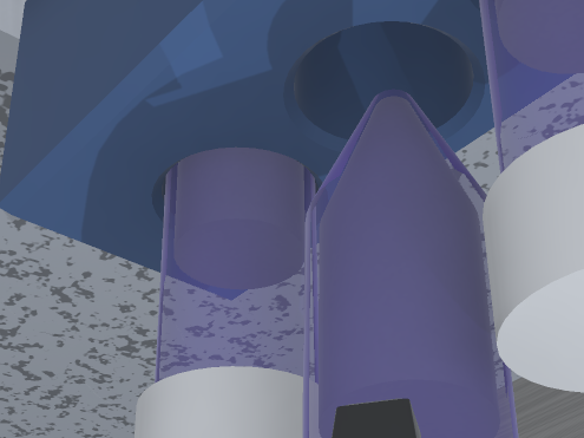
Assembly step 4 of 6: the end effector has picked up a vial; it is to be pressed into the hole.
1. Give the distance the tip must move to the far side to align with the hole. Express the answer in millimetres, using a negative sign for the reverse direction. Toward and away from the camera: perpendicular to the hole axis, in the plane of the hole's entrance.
-0.5
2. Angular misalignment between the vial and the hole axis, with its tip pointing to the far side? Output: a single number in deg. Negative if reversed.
6
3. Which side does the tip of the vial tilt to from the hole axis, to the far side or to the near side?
Far side
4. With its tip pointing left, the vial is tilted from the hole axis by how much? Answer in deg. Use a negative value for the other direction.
-1
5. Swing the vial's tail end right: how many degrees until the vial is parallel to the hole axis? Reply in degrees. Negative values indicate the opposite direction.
1
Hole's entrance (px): [383, 94]
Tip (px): [392, 105]
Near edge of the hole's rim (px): [379, 30]
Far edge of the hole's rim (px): [387, 150]
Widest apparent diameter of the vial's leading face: 43 px
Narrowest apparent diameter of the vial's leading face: 32 px
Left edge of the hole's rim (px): [294, 102]
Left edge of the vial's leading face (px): [371, 107]
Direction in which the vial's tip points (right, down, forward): [0.00, -0.83, 0.56]
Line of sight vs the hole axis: 49 degrees
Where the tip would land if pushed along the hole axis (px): [392, 96]
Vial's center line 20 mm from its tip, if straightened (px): [401, 236]
